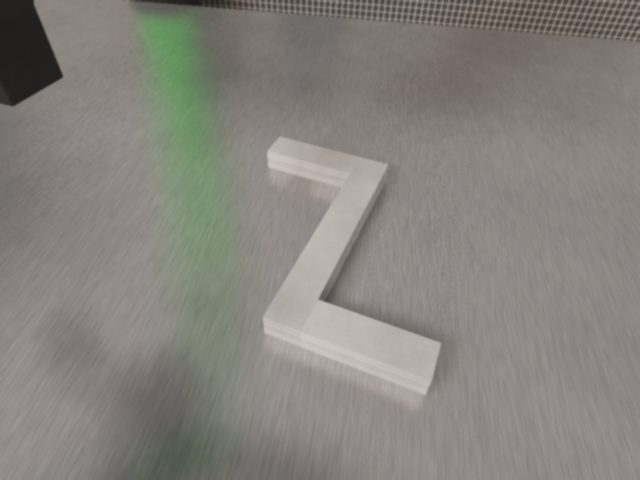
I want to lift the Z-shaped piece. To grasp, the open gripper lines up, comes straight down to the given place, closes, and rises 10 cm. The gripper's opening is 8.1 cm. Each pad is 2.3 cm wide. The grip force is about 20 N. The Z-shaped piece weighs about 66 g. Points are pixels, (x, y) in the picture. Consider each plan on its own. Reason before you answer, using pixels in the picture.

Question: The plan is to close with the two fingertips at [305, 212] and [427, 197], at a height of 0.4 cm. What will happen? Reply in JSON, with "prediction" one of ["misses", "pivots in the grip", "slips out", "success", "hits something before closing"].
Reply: Way in: clear.
The fingers overlap it by 0.9 cm from their tips.
Width at the pads: 4.1 cm
Once gripped, the pads press on it head-on.
Weight: about 66 g
Center of mass: [335, 236], 3.1 cm horizontally from the middle of where it's gripped
The pads can hold that.
Answer: {"prediction": "success"}

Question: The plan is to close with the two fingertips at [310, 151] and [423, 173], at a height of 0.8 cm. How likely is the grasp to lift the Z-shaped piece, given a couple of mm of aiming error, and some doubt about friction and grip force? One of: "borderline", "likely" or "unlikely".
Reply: Way in: a finger hits the Z-shaped piece at [294, 152].
Answer: unlikely
